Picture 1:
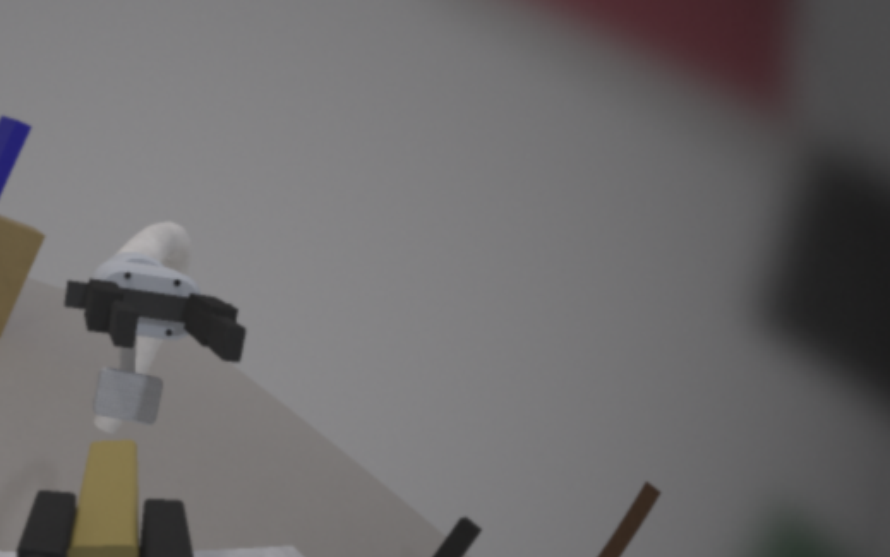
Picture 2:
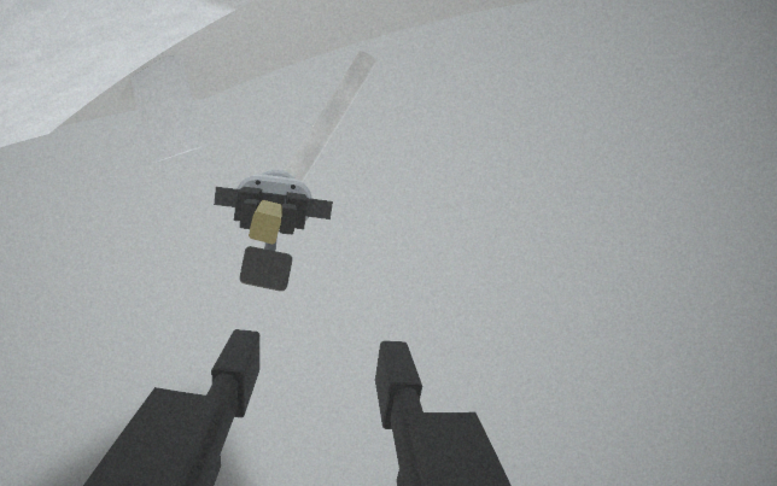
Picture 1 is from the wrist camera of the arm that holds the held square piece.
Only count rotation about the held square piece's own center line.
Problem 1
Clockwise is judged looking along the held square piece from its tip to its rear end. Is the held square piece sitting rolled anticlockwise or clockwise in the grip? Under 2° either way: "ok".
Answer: Clockwise
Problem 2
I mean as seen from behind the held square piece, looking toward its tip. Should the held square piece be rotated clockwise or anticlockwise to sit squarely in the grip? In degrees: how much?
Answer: 7° clockwise
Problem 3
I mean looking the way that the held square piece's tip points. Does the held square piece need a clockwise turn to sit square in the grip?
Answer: Yes
